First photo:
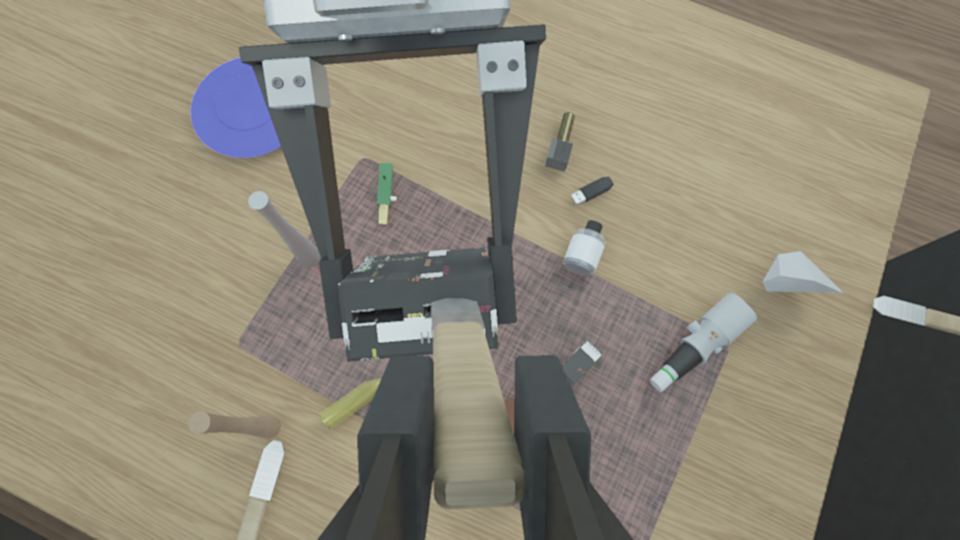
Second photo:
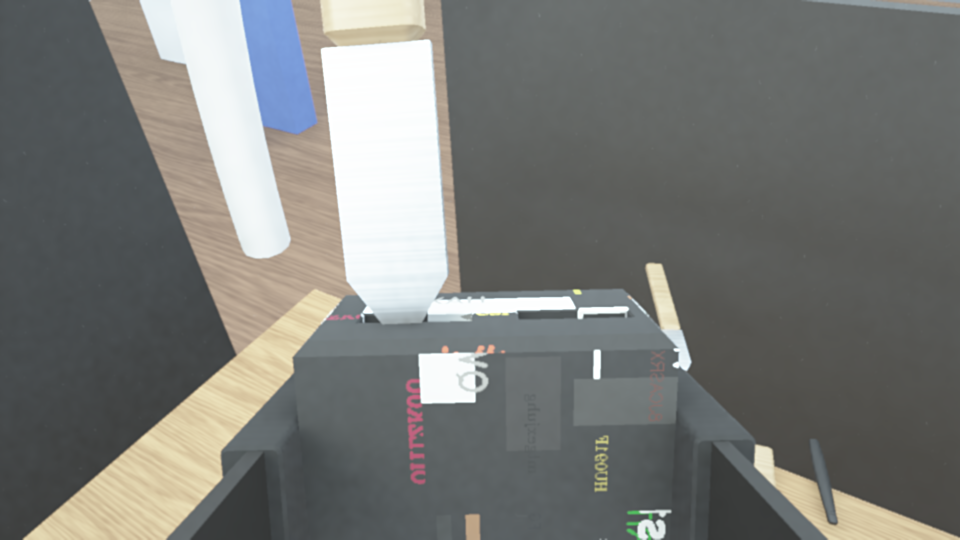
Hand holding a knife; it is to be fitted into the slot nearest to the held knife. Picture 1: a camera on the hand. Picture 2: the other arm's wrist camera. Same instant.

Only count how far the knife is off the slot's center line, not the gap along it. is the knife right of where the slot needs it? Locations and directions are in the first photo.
yes

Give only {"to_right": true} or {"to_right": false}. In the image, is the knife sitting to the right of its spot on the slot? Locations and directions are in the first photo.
{"to_right": true}

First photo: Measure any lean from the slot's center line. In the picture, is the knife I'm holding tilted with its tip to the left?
Yes

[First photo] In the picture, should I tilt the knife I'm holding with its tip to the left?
No

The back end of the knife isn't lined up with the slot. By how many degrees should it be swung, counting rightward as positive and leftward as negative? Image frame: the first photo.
-2°

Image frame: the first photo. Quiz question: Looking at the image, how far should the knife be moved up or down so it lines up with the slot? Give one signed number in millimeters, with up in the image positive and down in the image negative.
-4.1 mm

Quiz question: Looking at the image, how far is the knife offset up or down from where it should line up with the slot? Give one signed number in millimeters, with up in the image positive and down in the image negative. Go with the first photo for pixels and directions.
+4.1 mm

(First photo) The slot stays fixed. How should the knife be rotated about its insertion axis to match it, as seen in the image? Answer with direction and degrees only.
counterclockwise 4 degrees

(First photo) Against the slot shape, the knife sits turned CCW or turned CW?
CW
